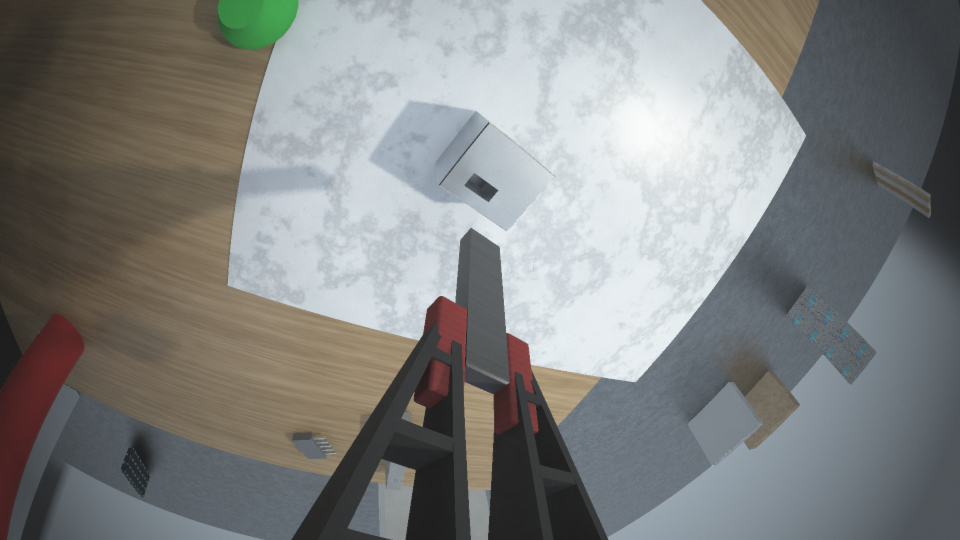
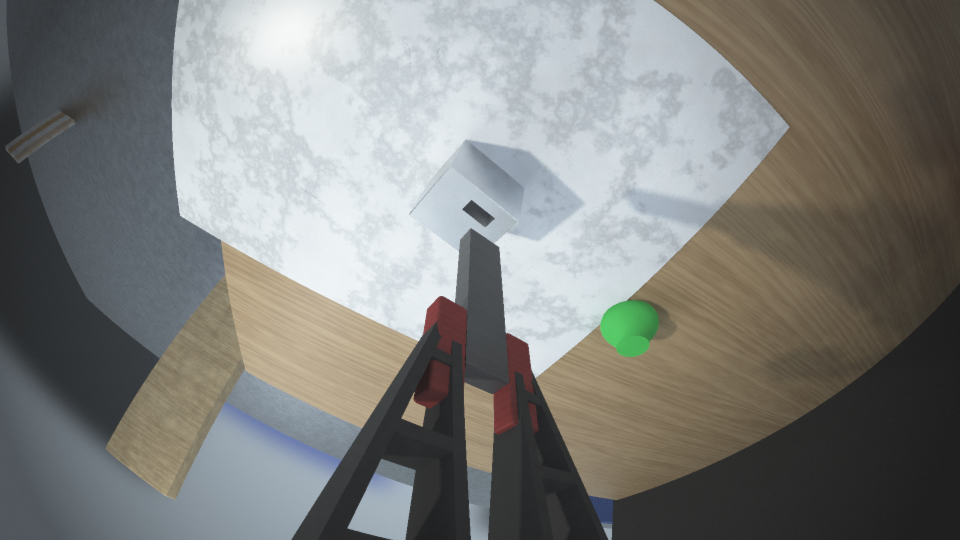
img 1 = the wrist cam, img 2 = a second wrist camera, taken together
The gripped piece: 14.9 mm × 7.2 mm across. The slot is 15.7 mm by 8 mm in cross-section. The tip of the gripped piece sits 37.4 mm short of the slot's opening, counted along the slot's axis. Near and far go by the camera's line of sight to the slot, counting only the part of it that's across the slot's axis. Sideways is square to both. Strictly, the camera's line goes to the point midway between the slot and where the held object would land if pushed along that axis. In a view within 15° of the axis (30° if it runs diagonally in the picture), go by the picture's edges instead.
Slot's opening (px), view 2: (478, 213)
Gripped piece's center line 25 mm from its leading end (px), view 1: (480, 280)
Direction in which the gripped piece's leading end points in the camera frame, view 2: [0.00, -0.60, 0.80]
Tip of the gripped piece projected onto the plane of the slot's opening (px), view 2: (492, 198)
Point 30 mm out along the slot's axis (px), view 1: (493, 212)
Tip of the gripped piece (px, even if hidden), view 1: (480, 242)
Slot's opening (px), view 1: (481, 187)
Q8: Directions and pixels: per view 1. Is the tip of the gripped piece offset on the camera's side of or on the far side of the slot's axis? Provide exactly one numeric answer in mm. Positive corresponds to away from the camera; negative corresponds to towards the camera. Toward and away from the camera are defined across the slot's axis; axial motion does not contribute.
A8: 6.6
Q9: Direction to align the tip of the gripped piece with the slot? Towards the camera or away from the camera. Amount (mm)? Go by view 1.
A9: 6.6 mm towards
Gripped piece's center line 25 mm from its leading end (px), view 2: (479, 280)
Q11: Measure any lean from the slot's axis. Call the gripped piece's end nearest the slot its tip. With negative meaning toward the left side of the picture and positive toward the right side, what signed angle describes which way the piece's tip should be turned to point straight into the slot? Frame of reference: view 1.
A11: -10°
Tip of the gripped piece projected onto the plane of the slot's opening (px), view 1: (467, 207)
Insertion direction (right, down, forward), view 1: [-0.17, -0.54, 0.83]
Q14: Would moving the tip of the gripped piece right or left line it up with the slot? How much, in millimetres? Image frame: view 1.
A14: 10.2 mm right
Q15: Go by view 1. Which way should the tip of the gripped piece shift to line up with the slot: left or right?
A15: Right
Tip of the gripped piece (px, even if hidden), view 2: (479, 242)
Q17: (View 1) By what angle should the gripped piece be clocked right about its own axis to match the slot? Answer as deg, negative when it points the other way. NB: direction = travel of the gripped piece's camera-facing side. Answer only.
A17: 1
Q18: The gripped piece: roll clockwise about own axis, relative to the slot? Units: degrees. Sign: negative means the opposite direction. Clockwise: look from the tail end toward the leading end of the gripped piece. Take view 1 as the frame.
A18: -1
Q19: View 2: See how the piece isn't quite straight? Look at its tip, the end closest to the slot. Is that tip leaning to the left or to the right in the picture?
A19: Left
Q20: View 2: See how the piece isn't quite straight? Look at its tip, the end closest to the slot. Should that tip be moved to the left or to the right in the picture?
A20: Right
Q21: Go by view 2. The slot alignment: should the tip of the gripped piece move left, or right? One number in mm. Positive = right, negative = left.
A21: -4.5
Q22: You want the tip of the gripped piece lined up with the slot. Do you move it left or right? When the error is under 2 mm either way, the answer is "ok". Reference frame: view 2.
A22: Left
